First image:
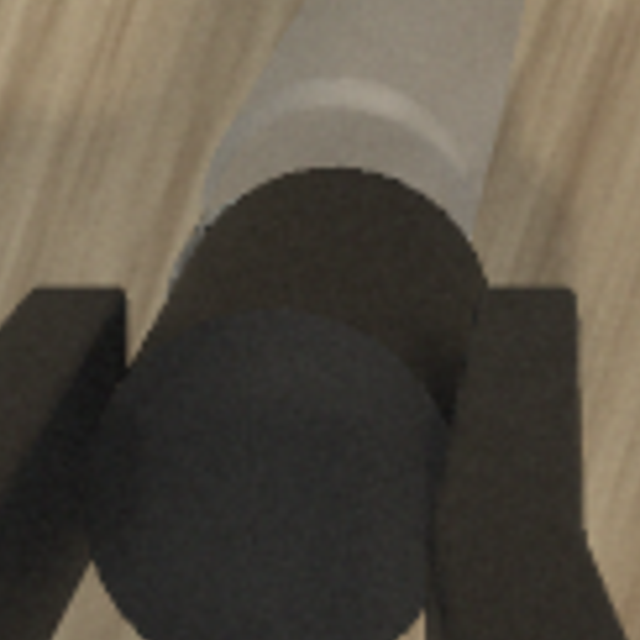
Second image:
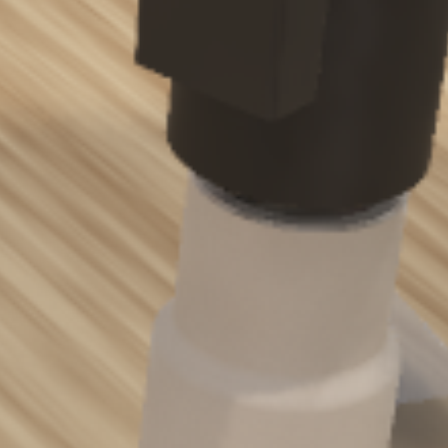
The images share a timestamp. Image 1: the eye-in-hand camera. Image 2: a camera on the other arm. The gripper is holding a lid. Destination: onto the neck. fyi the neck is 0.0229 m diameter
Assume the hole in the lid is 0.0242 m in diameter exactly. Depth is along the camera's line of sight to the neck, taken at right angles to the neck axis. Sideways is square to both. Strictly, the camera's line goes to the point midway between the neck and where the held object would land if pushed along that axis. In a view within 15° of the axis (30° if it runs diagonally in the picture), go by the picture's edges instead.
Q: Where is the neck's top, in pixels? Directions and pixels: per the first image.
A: [294, 315]
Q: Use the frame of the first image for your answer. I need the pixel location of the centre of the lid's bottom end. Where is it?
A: [334, 324]
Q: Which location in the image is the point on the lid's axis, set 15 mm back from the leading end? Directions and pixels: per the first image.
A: [298, 424]
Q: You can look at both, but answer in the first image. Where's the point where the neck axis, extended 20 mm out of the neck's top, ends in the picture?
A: [241, 446]
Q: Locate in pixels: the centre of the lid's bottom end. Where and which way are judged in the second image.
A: [298, 146]
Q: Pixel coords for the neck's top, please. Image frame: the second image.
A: [299, 173]
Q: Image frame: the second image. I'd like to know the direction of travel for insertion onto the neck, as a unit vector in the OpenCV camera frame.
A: [-0.12, 0.89, 0.44]
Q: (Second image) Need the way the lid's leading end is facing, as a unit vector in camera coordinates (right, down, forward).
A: [-0.12, 0.89, 0.44]
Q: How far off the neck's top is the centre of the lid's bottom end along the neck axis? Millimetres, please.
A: 5.7 mm
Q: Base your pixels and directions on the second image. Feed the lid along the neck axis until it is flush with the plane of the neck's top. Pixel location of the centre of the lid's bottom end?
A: [291, 195]
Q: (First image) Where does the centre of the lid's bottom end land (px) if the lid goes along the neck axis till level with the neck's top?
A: [346, 291]
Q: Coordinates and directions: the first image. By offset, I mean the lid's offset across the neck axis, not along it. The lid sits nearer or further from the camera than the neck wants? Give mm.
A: Nearer, 3.6 mm.
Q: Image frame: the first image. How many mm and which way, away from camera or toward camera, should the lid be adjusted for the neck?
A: 3.6 mm away from the camera.
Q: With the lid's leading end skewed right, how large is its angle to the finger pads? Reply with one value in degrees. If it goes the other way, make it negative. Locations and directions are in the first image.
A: 0
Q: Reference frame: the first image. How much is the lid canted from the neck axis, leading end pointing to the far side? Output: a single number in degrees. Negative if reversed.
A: 0
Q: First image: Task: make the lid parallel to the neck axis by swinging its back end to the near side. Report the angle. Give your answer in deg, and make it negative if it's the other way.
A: 0
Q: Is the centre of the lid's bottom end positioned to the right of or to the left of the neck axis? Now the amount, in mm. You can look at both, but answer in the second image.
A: Left, 0.6 mm
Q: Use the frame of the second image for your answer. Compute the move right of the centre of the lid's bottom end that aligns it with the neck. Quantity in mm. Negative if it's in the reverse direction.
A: +0.6
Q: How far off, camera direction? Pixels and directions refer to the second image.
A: 4.9 mm too close to the camera.
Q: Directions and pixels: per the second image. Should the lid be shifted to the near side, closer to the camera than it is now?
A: No
